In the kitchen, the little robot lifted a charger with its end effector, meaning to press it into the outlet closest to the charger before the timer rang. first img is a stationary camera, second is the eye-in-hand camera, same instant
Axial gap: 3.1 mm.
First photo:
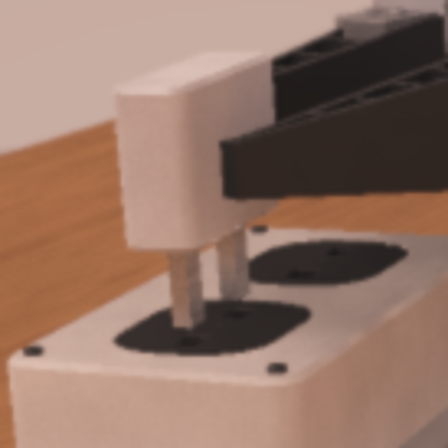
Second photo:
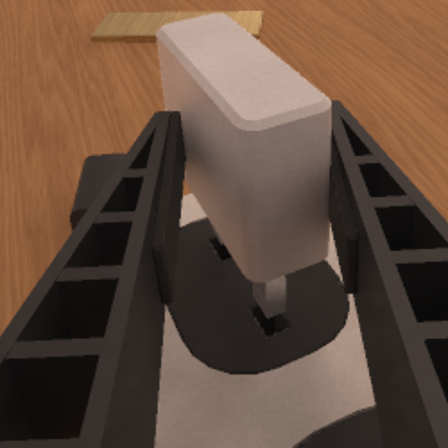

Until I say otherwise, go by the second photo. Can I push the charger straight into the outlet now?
Yes. It's lined up and straight, so guide it straight in.
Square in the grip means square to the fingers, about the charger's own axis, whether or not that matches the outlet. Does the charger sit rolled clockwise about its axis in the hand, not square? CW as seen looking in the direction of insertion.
no
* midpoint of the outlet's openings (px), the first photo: (214,326)
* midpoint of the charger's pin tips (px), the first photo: (213,311)
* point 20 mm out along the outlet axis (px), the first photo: (207,229)
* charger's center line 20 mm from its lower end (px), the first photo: (205,214)
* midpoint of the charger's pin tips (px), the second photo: (245,267)
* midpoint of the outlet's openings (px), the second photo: (246,278)
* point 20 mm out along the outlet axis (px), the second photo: (240,203)
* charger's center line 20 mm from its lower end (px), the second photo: (240,190)
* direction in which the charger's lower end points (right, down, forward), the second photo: [0.07, 0.89, 0.45]
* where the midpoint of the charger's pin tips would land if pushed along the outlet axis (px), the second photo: (246,278)
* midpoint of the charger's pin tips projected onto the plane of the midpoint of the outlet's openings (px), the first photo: (214,326)
